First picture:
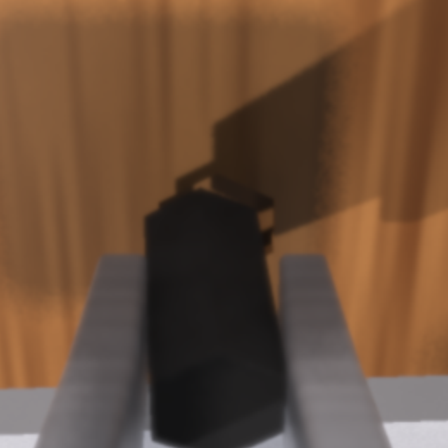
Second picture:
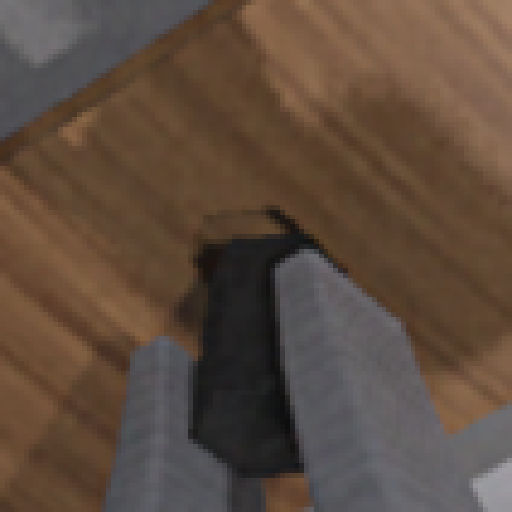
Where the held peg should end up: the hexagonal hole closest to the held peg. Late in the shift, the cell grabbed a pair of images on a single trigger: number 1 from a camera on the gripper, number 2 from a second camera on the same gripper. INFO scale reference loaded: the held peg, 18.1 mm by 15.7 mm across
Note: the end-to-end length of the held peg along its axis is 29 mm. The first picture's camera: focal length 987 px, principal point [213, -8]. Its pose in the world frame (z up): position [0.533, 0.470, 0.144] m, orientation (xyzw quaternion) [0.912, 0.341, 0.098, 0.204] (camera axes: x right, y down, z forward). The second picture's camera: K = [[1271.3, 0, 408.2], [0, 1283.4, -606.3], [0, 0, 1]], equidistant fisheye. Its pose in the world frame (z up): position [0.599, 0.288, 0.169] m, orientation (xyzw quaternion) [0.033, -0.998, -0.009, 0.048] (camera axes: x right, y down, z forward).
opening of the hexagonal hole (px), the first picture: [217, 227]
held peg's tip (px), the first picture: [200, 237]
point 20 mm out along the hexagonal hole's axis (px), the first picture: [223, 330]
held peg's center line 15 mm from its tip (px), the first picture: [209, 317]
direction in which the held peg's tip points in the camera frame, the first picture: [-0.08, -0.46, 0.89]
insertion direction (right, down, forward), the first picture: [-0.04, -0.44, 0.90]
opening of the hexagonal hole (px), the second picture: [253, 257]
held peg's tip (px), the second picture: [278, 277]
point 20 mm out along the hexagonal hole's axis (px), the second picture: [252, 357]
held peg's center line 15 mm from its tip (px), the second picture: [273, 353]
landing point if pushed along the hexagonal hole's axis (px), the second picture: [277, 257]
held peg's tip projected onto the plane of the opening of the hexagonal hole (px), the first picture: [199, 217]
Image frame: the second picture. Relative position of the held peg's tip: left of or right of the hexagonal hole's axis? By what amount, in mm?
3.2 mm right
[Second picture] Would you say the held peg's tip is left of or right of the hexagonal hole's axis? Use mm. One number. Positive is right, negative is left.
3.2
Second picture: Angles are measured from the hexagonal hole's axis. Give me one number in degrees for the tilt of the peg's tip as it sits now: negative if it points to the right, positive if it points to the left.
-3°
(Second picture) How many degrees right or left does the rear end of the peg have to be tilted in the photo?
3° right.
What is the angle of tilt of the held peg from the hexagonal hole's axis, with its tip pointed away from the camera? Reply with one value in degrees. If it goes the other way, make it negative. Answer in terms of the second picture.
-1
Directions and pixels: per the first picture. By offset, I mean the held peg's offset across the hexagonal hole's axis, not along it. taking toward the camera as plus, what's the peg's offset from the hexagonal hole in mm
+2.1 mm
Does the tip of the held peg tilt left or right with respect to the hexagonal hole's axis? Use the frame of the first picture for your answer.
left
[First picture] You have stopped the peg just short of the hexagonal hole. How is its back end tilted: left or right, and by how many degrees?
Right, 3°
